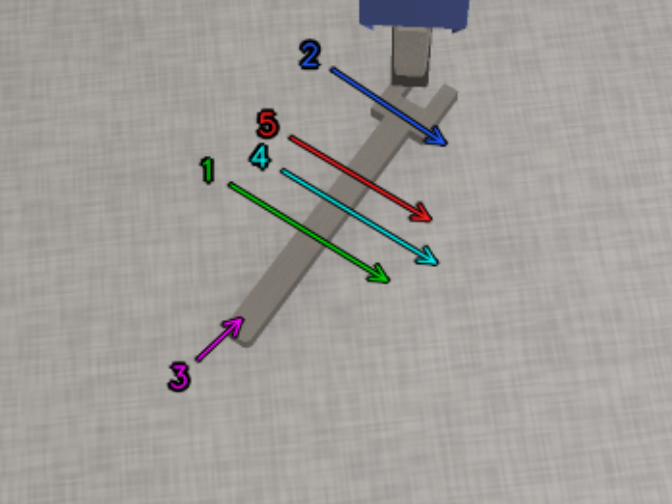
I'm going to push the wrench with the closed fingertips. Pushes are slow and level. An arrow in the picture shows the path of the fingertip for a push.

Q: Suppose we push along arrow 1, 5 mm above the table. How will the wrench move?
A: It slides, and turns counterclockwise by about 35° (seen from above).
